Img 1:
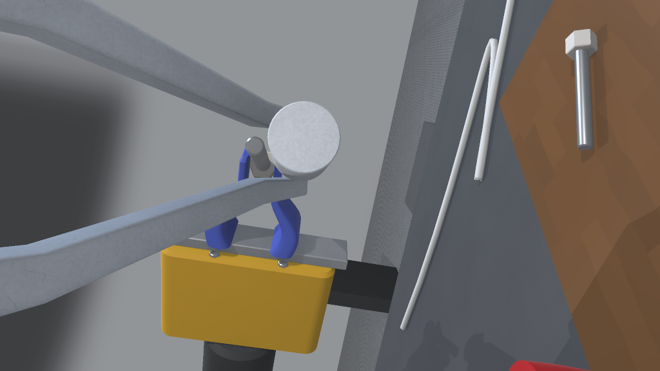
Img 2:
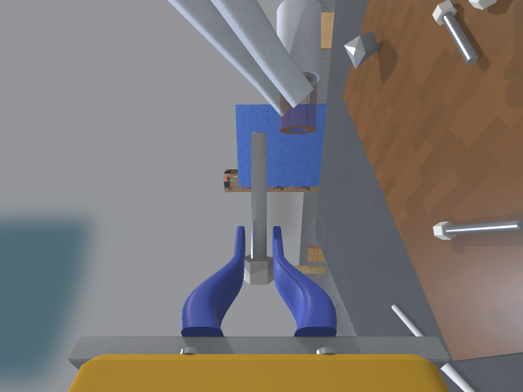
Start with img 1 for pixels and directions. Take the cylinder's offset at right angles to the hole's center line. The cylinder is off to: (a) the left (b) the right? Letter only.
a
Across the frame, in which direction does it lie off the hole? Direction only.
left
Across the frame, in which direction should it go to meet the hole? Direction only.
right
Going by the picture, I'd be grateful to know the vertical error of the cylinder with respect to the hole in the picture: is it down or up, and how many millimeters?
Up, 5.0 mm
